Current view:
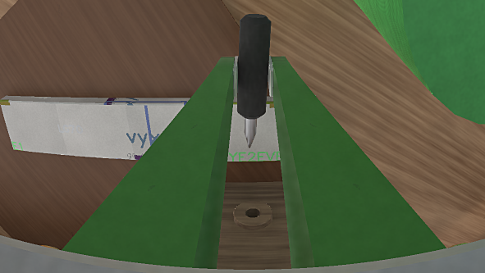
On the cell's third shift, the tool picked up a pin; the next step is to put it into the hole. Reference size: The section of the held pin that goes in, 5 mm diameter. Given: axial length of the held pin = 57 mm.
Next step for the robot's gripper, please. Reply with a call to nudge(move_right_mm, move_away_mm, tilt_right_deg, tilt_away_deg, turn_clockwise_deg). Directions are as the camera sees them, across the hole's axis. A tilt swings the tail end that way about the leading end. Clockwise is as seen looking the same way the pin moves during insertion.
nudge(0.8, -2.4, -4, 2, 0)
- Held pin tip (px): [249, 147]
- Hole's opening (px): [252, 212]
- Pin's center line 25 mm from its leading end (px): [252, 94]
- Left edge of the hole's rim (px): [245, 212]
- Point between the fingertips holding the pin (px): [253, 67]
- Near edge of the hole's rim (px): [253, 217]
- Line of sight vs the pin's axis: 58 degrees
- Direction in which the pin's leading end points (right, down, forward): [-0.03, 0.95, 0.30]
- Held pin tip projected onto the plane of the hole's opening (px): [251, 209]
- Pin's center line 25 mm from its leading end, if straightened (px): [247, 93]
